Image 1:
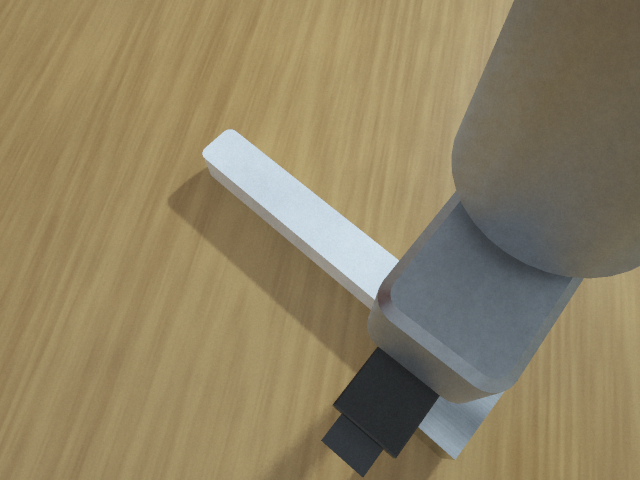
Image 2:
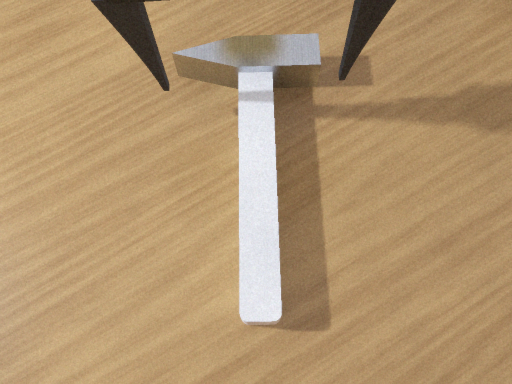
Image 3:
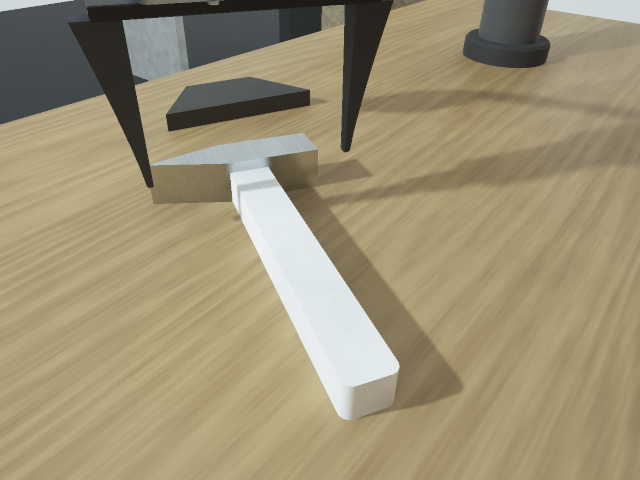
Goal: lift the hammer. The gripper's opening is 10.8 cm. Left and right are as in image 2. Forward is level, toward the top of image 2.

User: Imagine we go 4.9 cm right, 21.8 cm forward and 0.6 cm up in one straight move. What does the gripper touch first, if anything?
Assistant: Nothing
